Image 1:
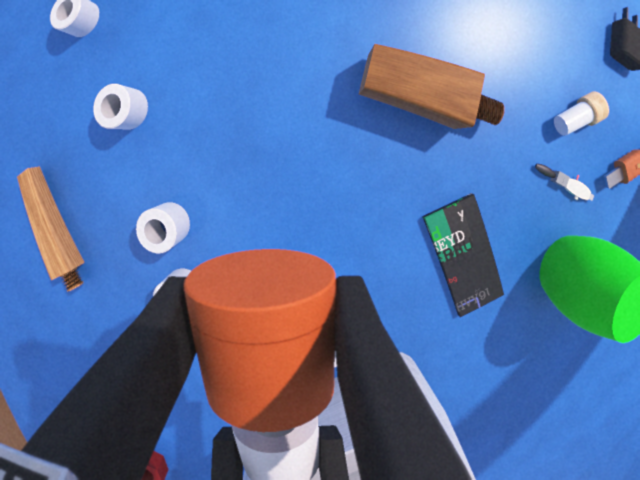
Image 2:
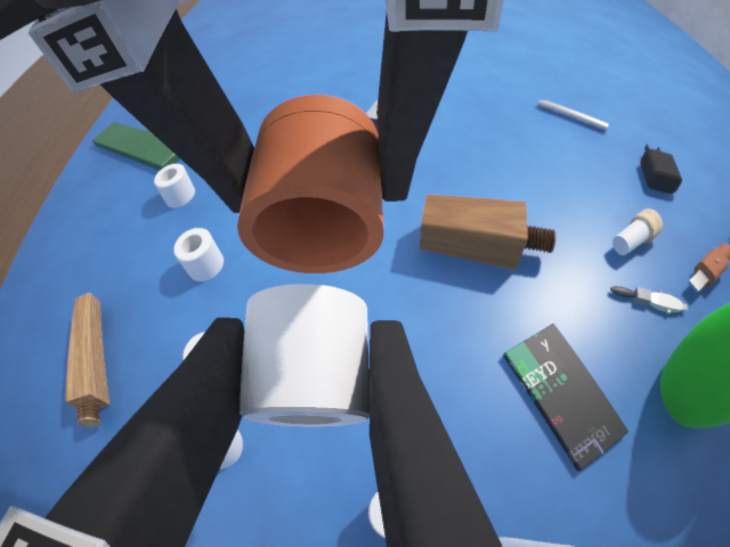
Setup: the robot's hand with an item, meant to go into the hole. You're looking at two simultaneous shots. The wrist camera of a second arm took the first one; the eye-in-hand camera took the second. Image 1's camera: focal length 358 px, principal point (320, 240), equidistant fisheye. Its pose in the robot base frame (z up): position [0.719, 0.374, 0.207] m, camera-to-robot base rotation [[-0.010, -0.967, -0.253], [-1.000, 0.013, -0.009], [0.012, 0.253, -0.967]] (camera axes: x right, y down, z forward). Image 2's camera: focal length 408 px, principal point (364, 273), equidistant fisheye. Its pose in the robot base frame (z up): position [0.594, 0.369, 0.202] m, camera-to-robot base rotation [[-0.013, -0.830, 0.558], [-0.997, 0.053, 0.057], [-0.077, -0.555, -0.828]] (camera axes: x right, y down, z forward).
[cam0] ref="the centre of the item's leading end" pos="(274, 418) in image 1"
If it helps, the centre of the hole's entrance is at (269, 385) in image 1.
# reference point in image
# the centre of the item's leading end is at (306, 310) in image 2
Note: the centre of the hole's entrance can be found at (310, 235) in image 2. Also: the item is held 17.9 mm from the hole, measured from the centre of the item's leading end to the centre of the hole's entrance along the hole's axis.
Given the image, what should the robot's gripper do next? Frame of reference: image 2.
Swing the item's back end 3.5° to the near side, pivoting on its leading end. Shift the item 0.42 cm to the near side. Then guide it straight in.
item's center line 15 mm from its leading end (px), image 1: (278, 445)
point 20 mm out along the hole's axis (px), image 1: (275, 432)
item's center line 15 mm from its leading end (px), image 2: (305, 374)
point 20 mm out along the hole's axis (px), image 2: (305, 310)
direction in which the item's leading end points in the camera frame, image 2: [-0.03, -0.89, 0.46]
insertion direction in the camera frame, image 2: [-0.02, -0.86, 0.52]
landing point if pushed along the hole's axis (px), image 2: (310, 245)
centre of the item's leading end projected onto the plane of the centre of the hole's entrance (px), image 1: (269, 376)
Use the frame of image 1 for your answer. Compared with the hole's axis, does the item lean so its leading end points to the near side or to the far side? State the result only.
near side
